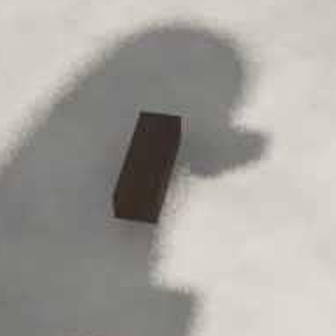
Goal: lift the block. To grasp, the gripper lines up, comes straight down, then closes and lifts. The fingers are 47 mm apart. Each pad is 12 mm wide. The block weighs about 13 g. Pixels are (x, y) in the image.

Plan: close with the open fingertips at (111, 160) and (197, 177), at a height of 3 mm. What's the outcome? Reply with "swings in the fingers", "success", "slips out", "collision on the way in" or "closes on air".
success
